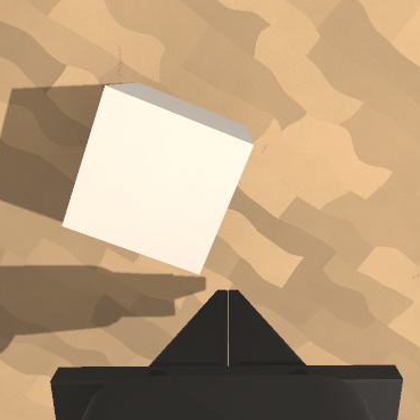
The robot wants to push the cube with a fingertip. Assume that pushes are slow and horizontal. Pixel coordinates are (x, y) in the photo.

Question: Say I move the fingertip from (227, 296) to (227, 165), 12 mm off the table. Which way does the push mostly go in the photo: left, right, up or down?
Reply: up

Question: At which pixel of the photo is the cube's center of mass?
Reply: (166, 169)

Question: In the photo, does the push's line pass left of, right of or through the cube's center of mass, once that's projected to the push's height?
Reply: Right of it

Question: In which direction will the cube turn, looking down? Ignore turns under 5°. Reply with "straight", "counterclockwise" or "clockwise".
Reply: counterclockwise
